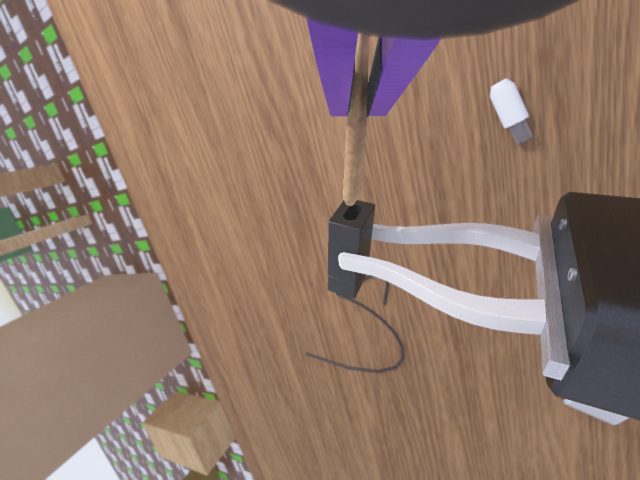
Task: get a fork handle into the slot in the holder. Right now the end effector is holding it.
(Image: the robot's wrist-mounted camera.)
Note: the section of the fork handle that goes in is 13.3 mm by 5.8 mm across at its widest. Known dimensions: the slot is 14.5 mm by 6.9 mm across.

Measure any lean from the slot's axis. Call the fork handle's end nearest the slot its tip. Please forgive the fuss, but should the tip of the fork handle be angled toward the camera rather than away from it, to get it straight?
No
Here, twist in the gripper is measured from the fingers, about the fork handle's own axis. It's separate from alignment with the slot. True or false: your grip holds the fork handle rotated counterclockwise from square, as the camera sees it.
False
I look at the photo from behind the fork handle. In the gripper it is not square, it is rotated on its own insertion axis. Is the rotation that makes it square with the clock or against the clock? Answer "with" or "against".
against
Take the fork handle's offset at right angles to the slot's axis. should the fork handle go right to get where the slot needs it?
yes
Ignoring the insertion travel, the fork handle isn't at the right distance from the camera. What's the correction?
Move it farther from the camera.
